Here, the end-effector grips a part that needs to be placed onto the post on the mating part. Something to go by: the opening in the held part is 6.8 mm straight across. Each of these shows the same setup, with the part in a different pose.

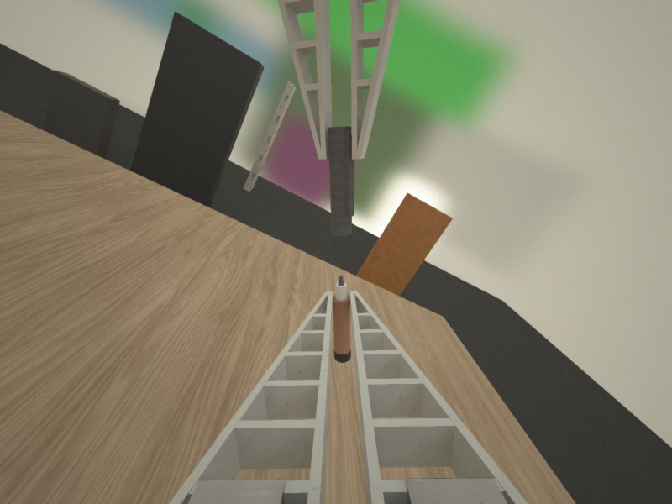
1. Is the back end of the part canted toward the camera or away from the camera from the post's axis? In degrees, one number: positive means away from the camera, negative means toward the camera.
0
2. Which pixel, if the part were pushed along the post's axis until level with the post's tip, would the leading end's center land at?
[342, 273]
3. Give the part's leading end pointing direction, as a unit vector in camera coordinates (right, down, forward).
[0.03, 0.93, 0.37]

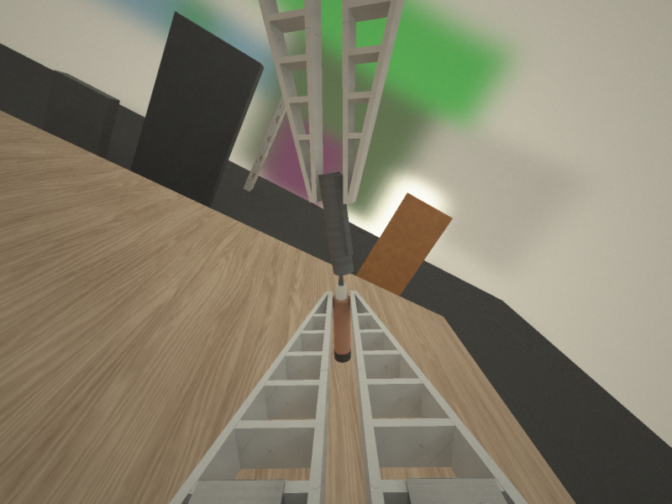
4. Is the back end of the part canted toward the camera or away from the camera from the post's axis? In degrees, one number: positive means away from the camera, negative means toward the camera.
7
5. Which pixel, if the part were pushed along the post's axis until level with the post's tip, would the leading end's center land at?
[343, 278]
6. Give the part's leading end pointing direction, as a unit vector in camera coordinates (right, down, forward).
[0.14, 0.96, 0.25]

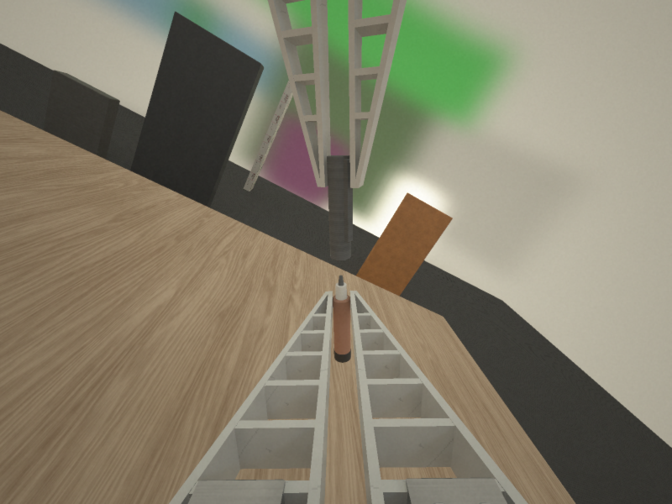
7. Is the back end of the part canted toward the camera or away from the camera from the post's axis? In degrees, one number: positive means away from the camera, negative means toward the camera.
0
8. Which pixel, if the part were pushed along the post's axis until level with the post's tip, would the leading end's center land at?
[340, 275]
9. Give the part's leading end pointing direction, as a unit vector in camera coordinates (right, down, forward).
[0.03, 0.93, 0.37]

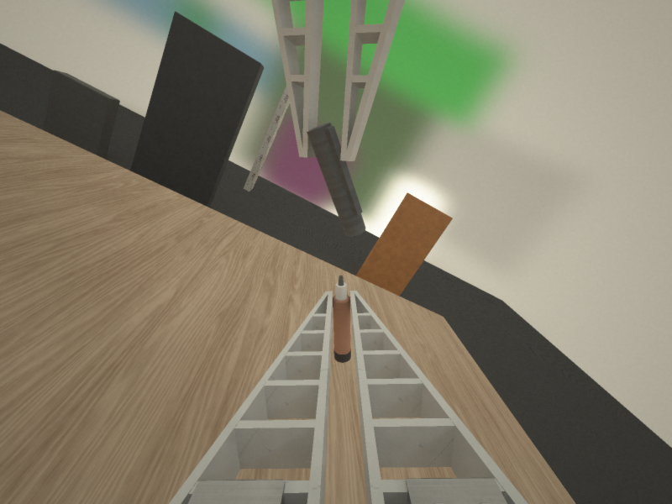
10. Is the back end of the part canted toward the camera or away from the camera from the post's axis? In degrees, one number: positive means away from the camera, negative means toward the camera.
-8
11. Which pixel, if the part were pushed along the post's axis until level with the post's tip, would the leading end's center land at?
[355, 278]
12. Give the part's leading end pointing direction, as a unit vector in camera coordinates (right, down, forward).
[0.34, 0.82, 0.46]

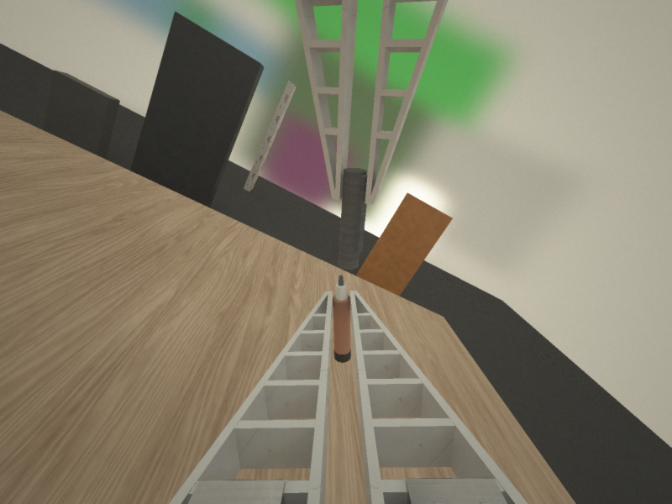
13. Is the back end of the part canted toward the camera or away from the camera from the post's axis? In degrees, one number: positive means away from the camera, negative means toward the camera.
-6
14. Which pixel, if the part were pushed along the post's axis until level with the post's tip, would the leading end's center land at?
[348, 273]
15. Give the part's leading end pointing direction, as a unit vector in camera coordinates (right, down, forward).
[-0.04, 0.89, 0.46]

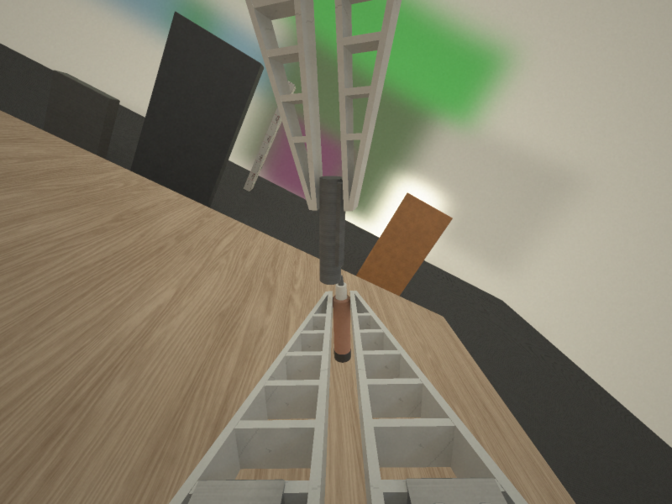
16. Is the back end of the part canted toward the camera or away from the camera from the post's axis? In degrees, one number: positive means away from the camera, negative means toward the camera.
-1
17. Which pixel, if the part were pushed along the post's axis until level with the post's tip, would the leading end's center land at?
[330, 285]
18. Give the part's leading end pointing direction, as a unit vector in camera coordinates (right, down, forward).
[-0.02, 0.92, 0.39]

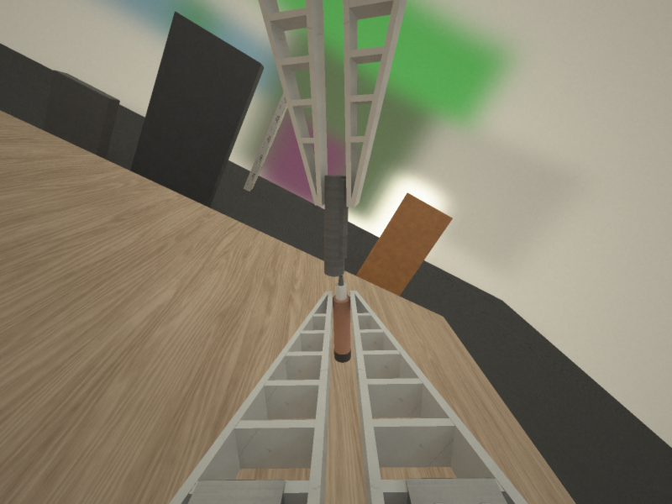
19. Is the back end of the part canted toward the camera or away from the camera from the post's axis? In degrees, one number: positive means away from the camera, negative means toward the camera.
3
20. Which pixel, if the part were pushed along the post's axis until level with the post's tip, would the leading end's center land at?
[334, 276]
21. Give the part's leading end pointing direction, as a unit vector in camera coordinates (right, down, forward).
[-0.02, 0.95, 0.32]
